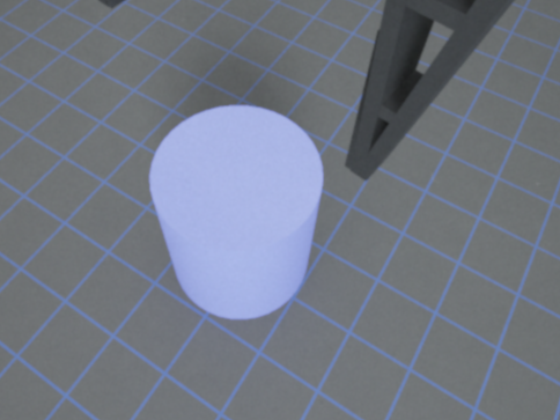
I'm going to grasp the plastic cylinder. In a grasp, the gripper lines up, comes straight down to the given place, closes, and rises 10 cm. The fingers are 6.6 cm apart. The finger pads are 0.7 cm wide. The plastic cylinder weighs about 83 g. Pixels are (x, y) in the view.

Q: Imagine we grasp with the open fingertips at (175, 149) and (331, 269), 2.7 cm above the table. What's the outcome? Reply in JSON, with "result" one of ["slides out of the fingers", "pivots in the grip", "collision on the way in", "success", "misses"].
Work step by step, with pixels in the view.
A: Way in: clear.
The fingers overlap it by 2.6 cm from their tips.
Width at the pads: 4.6 cm
Once gripped, the pads press on it head-on.
Weight: about 83 g
Center of mass: (239, 217), 0.5 cm horizontally from the middle of where it's gripped
The pads can hold that.
Answer: {"result": "success"}
